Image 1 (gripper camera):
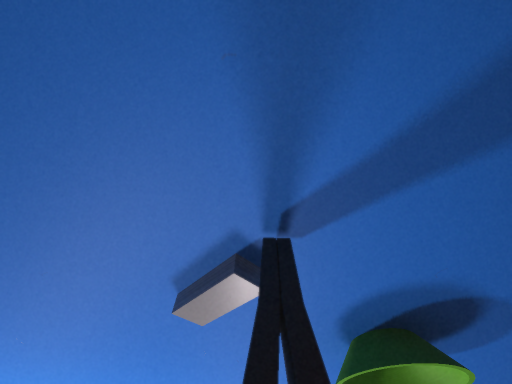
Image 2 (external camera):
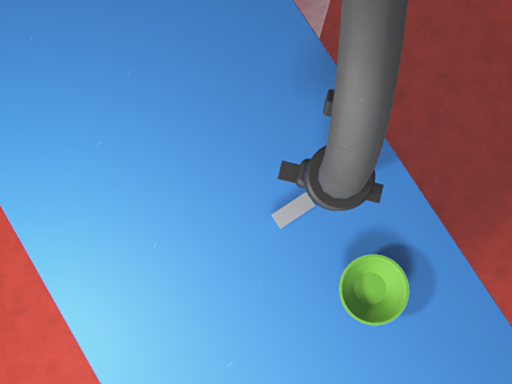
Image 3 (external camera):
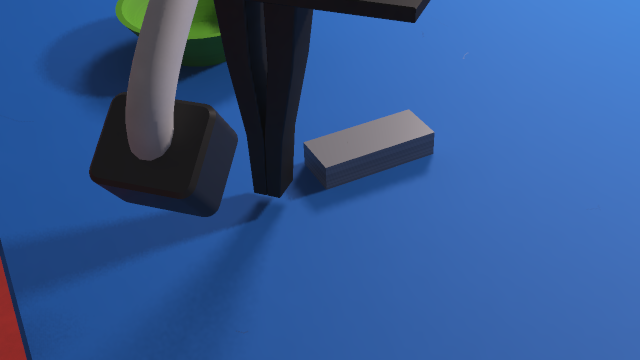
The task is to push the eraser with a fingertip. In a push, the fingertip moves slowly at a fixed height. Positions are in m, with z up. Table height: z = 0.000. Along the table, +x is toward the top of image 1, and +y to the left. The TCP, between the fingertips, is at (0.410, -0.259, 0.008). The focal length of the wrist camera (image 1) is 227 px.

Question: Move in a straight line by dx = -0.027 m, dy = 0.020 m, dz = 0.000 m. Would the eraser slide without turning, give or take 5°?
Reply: Yes.

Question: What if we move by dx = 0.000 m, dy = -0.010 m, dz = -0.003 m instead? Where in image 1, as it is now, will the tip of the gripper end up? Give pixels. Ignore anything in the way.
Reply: (295, 244)
